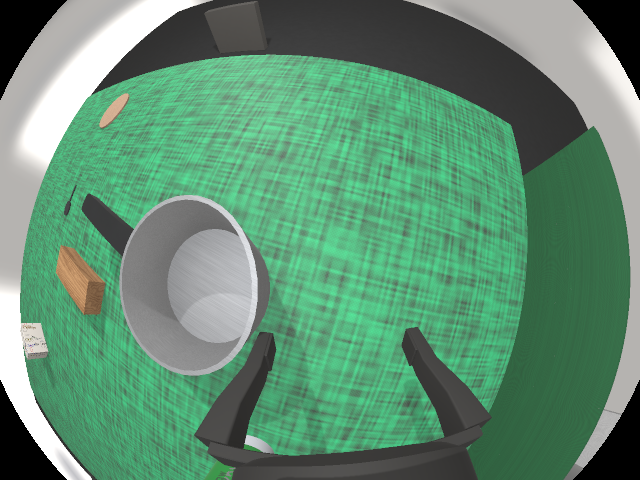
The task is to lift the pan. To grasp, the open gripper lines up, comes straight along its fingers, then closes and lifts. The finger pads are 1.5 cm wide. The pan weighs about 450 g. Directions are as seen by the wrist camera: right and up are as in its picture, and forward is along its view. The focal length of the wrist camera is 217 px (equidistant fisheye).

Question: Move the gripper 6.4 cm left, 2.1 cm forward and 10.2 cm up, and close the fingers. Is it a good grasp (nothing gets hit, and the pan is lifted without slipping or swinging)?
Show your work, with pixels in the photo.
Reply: Open fingertips: (197, 185) and (301, 177)
Their height above the table: 4.6 cm
Way in: a finger hits the pan at (184, 198).
Answer: No.

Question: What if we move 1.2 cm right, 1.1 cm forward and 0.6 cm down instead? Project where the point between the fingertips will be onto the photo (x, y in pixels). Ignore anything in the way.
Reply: (356, 341)
